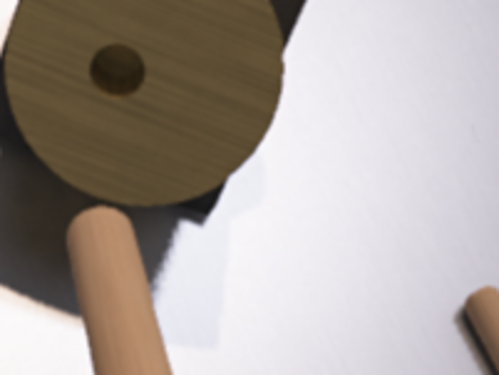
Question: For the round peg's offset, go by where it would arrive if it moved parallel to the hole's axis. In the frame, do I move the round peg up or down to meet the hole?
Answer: up
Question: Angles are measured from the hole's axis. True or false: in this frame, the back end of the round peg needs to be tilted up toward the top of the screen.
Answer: True
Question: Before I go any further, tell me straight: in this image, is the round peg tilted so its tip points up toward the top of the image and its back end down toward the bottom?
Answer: Yes
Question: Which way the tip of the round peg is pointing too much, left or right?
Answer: It points too much to the left.
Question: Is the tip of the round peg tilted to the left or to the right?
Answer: The tip is tilted to the left.
